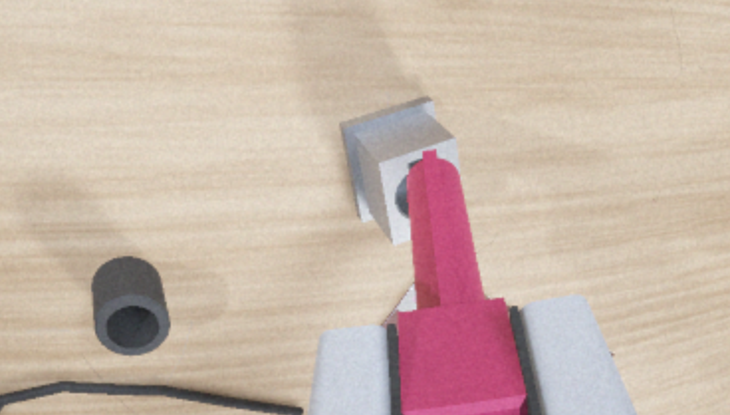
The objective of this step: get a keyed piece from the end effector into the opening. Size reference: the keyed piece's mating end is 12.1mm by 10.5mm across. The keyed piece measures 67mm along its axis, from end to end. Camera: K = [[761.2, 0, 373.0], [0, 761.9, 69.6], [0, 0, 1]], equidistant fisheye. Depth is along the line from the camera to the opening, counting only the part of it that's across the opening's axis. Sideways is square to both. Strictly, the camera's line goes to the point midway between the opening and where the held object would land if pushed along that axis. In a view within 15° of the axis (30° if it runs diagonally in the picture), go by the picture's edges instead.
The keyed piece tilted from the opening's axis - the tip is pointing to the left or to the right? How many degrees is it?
Right, 17 degrees
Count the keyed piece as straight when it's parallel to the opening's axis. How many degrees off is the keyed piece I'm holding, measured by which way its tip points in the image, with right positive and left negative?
17°
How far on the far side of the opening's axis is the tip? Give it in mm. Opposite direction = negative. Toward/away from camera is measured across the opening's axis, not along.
-5
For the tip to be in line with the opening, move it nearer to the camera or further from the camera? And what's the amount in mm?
Further, 5 mm
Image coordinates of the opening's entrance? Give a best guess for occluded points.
[424, 192]
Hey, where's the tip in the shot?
[433, 180]
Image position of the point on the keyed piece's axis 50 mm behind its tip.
[458, 357]
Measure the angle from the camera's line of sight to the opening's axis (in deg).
37 degrees
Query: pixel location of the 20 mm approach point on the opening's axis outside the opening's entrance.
[468, 241]
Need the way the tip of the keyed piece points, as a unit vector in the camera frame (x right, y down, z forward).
[0.00, -0.36, 0.93]
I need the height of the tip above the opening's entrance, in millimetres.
6 mm
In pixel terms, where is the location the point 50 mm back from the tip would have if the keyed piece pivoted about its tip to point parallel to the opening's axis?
[576, 329]
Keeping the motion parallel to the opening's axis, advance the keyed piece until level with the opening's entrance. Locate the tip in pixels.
[421, 167]
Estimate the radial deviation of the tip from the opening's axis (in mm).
6 mm
